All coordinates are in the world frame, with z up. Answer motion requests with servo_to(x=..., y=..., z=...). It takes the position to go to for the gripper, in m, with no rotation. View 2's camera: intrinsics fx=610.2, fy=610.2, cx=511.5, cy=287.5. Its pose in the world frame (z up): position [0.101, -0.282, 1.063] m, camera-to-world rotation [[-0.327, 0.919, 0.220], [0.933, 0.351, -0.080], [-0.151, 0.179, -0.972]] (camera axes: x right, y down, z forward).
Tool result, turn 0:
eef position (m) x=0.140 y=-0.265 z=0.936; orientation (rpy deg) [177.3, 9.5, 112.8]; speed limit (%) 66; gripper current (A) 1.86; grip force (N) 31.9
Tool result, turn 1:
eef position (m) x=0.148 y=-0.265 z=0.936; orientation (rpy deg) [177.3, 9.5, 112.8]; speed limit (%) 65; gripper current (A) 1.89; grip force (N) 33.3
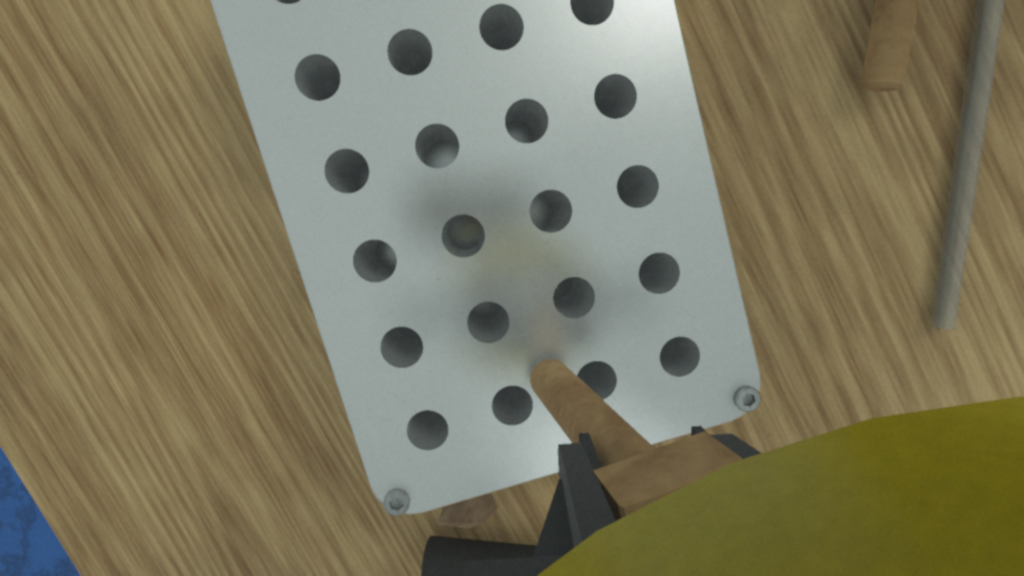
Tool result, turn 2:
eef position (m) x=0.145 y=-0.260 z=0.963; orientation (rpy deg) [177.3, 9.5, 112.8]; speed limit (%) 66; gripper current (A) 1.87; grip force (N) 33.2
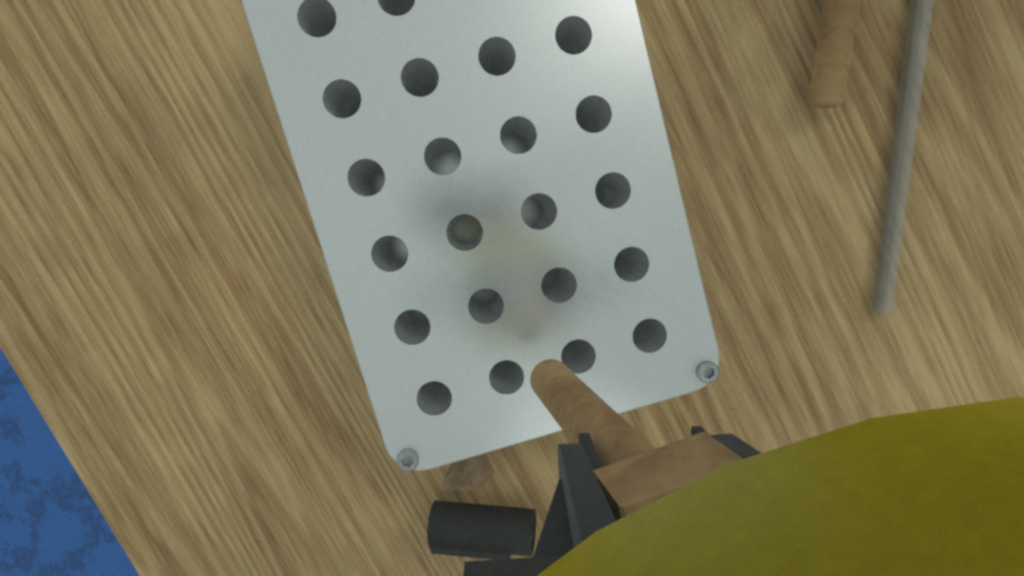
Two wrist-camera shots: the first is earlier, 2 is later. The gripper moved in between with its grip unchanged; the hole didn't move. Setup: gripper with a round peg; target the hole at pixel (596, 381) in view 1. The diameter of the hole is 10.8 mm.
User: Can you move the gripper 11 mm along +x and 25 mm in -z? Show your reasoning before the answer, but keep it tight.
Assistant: Now at x=0.145 y=-0.260 z=0.963
Move by x=0.011 y=0.000 z=-0.025
x: 0.145 + 0.011 = 0.156
y: -0.260 + 0.000 = -0.260
z: 0.963 - 0.025 = 0.938
Answer: servo_to(x=0.156, y=-0.260, z=0.938)
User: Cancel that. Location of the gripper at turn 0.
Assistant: x=0.140 y=-0.265 z=0.936
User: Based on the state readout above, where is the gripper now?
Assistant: x=0.145 y=-0.260 z=0.963
